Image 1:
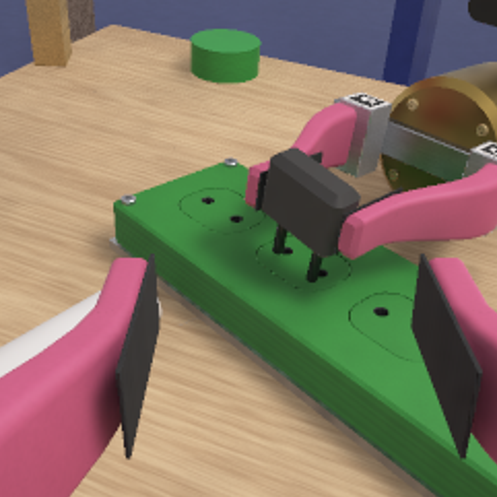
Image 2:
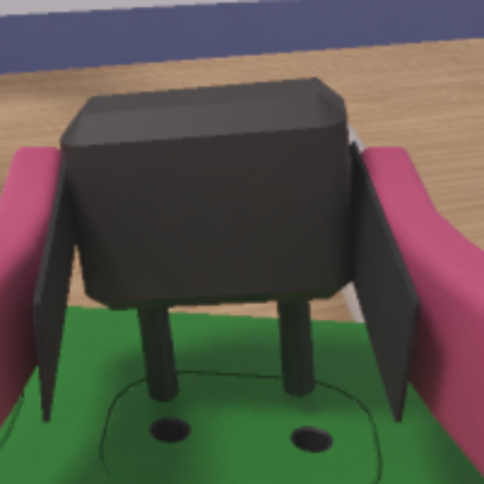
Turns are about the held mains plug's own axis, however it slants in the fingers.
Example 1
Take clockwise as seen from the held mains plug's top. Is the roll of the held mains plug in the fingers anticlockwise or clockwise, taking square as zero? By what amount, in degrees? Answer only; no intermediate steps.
6 degrees clockwise
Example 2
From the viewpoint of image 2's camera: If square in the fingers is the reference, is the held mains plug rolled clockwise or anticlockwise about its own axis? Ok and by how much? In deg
6 degrees clockwise
